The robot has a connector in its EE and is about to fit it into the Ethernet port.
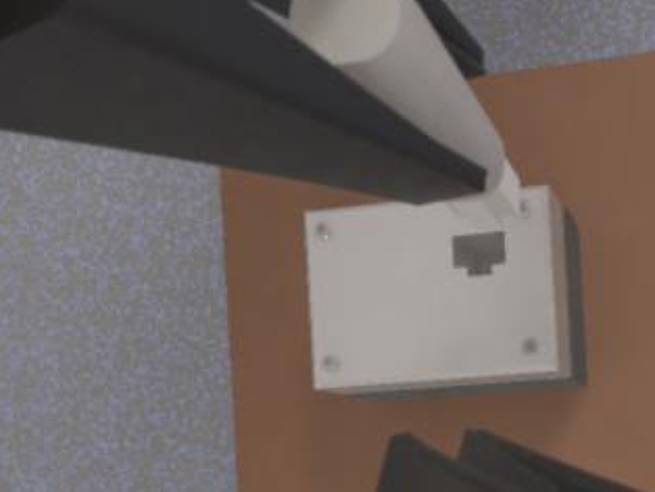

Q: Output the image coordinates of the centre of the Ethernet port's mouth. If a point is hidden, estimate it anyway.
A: (478, 249)

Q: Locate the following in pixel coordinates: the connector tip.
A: (489, 200)

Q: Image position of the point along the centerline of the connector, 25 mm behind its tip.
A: (439, 136)

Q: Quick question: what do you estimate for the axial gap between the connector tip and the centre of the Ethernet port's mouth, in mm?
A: 30

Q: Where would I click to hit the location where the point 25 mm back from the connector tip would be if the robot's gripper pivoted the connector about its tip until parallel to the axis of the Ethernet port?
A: (440, 147)

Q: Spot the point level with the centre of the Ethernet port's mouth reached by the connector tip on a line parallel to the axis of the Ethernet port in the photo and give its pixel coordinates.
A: (529, 244)

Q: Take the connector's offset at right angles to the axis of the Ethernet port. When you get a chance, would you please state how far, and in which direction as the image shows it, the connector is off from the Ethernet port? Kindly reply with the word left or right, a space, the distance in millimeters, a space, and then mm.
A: right 12 mm

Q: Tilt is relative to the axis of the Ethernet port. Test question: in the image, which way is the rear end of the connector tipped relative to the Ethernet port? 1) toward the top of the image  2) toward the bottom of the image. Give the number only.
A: 1

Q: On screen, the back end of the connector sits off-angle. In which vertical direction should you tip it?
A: Down
